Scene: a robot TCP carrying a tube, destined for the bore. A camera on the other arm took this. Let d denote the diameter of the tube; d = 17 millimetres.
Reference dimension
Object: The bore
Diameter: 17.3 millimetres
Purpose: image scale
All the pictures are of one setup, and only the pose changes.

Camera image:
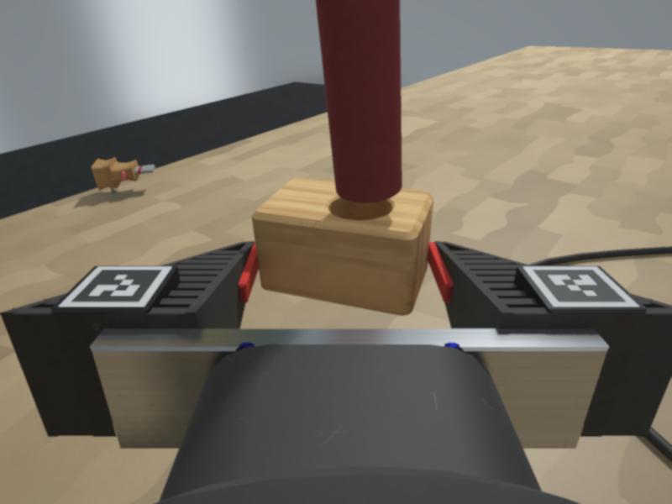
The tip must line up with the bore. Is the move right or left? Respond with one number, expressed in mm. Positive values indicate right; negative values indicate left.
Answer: -2.1

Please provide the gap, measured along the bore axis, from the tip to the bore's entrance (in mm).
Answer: 6.6

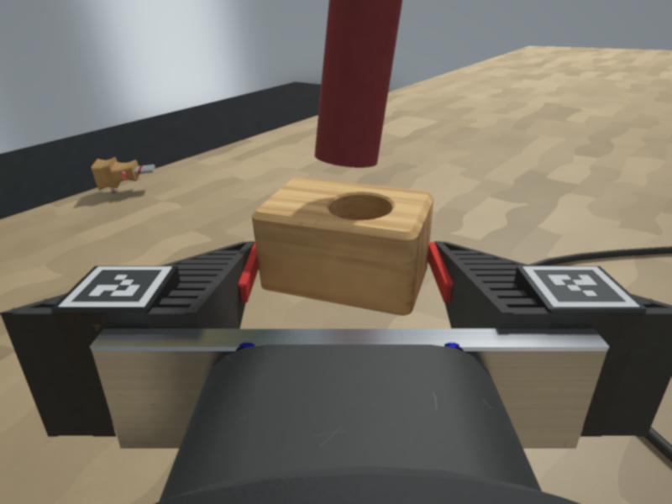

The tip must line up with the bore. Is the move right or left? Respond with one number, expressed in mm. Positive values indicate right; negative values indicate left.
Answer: 3.7

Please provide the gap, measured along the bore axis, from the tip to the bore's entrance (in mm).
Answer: 10.9

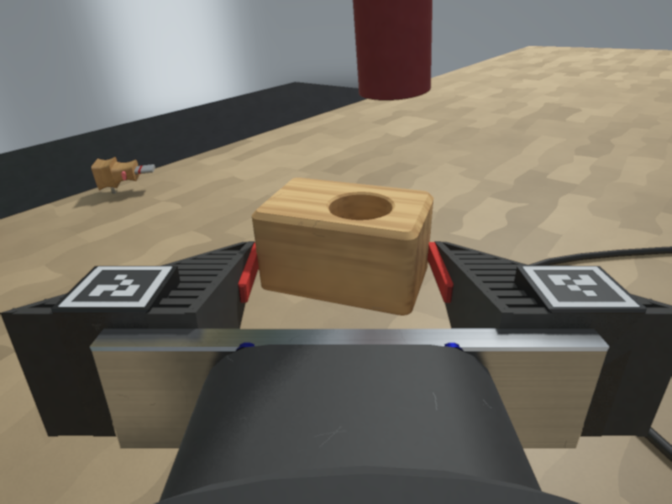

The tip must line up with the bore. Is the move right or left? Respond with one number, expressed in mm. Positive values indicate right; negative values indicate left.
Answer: -8.1

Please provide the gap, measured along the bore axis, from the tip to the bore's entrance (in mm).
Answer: 29.2

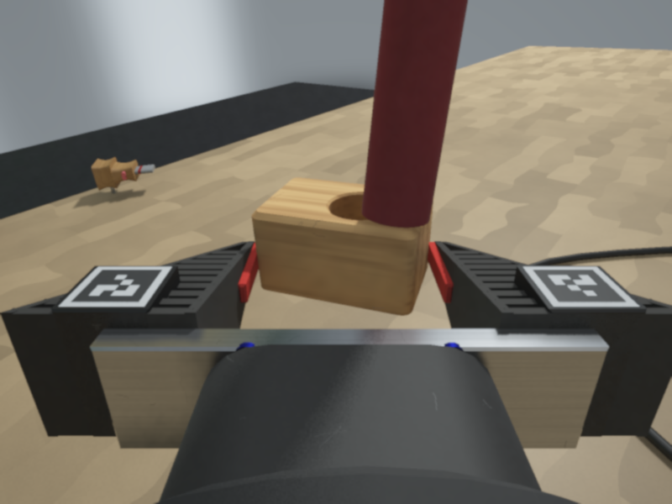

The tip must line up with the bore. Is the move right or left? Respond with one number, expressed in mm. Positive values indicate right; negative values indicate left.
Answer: -9.0

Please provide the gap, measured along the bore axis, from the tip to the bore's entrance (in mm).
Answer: 1.4

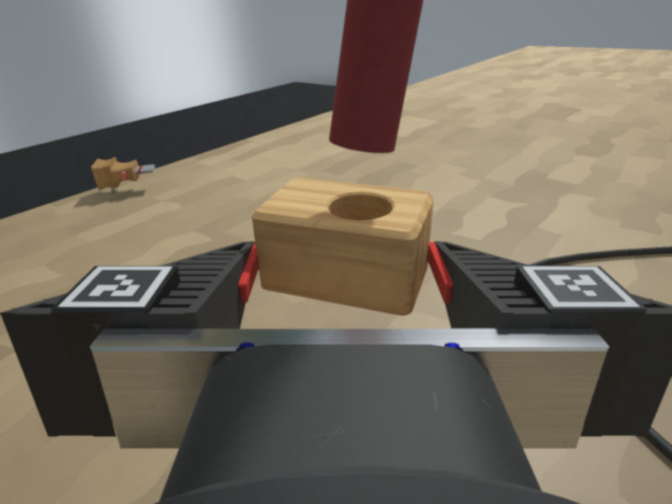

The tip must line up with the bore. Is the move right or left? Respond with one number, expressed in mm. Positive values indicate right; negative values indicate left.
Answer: -0.4

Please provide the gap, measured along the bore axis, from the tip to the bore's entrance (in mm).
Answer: 15.8

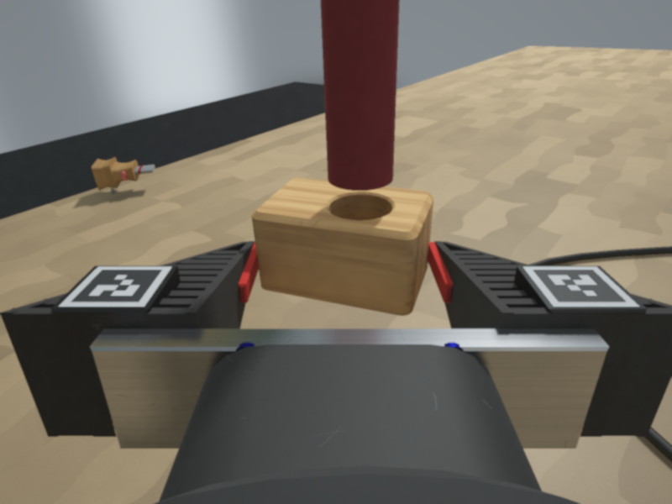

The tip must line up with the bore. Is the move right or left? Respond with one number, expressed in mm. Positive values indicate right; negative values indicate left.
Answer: 0.0

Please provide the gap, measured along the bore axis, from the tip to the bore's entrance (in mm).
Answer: 7.6

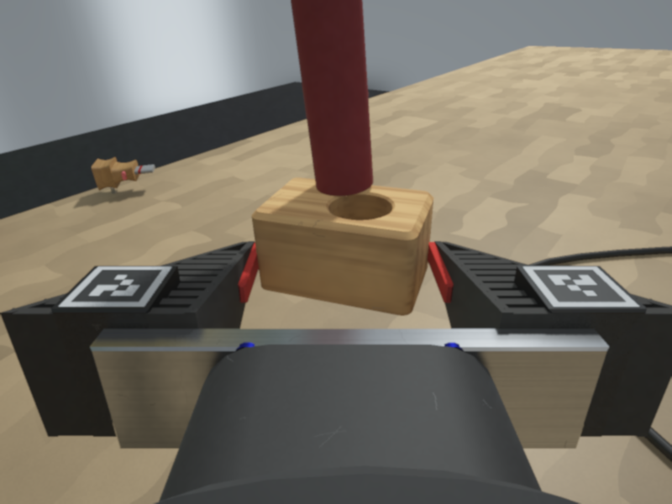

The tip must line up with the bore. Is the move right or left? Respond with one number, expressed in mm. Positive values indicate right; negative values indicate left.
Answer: 4.4

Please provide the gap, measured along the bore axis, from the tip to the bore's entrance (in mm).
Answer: 0.9

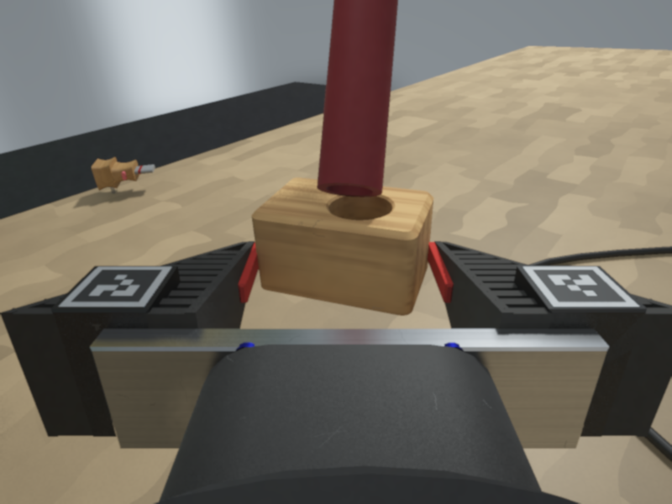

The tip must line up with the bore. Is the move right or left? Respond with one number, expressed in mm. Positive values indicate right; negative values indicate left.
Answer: 2.8

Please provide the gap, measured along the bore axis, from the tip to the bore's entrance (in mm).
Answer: 5.3
